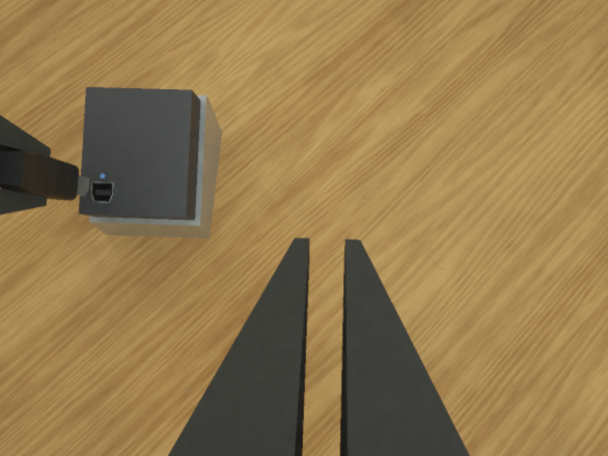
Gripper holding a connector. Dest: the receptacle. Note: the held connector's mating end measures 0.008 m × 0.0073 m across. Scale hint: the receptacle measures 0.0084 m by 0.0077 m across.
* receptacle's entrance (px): (102, 192)
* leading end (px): (79, 186)
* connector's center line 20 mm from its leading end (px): (49, 179)
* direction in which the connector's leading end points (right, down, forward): [0.02, 0.03, 1.00]
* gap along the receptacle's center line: 8.6 mm
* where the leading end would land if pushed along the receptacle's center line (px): (89, 189)
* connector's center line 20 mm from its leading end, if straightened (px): (49, 177)
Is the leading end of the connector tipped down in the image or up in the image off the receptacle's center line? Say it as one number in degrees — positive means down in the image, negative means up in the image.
-1
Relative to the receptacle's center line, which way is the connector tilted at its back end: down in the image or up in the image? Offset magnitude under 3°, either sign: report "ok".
ok
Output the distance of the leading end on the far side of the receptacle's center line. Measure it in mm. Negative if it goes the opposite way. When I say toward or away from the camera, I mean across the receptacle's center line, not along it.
5.2
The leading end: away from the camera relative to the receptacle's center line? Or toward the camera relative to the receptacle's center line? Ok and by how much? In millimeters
away, 5.2 mm
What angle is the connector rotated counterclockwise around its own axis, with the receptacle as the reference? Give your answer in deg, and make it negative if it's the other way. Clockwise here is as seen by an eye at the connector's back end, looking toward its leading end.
-2
